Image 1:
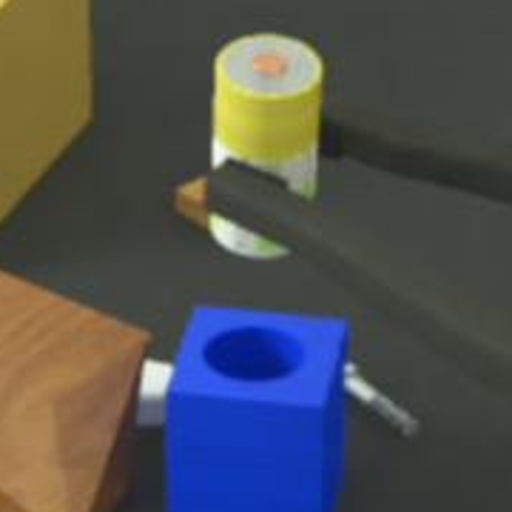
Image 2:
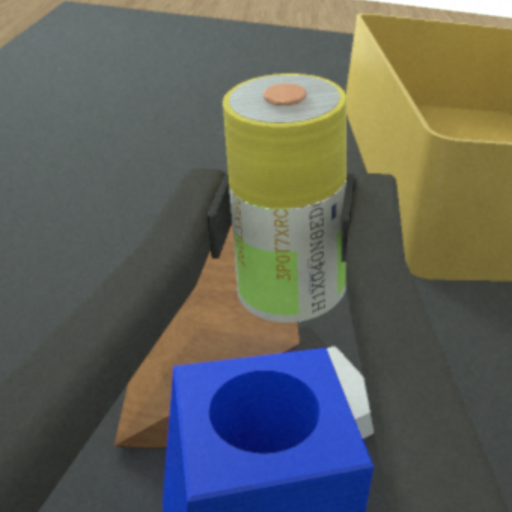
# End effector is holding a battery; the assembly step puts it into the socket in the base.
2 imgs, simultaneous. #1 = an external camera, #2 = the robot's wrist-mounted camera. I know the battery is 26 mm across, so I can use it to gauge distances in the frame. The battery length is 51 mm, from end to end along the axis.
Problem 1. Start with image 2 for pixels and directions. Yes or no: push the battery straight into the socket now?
No. Swing the battery's back end 7.8 deg to the right and 5.8 deg away from the viewer, pivoting on its tip. Shift the battery 2.9 mm to the left. Then guide it straight in.
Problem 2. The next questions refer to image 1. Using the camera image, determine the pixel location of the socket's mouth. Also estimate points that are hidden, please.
[254, 353]
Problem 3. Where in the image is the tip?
[261, 226]
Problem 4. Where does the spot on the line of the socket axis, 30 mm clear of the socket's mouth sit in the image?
[255, 255]
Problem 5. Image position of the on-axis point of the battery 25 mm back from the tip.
[265, 147]
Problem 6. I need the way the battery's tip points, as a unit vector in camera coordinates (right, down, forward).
[-0.05, 0.69, 0.73]
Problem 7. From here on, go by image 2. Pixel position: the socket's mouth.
[265, 409]
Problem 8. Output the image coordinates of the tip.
[292, 284]
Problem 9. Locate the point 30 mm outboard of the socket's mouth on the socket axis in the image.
[277, 309]
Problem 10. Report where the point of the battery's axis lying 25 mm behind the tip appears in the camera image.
[289, 196]
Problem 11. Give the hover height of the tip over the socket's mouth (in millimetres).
37.4
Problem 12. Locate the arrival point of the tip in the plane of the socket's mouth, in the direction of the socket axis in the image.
[276, 410]
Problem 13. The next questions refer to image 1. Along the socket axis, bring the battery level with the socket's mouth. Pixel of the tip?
[259, 348]
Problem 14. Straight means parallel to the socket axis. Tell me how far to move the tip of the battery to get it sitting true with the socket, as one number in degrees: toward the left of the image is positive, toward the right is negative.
-1.7°
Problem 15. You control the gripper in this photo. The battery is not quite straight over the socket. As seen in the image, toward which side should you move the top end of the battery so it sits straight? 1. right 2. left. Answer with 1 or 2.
2
